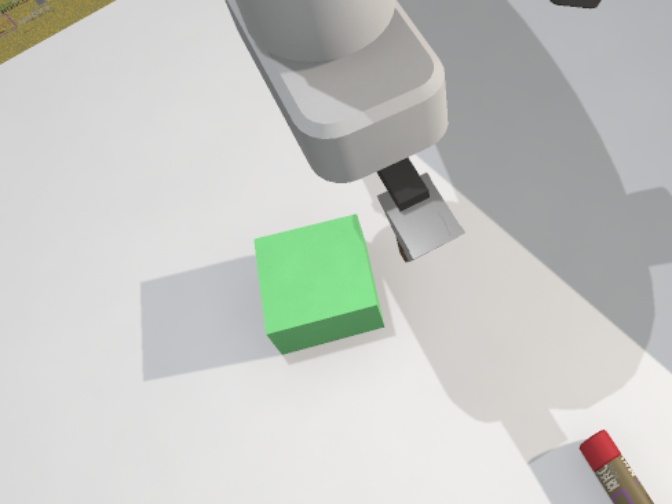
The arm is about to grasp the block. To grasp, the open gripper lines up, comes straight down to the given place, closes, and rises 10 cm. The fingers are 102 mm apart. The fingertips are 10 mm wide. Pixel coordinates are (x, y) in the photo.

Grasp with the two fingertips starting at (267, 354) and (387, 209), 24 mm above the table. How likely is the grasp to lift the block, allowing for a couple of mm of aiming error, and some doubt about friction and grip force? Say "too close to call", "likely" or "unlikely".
too close to call
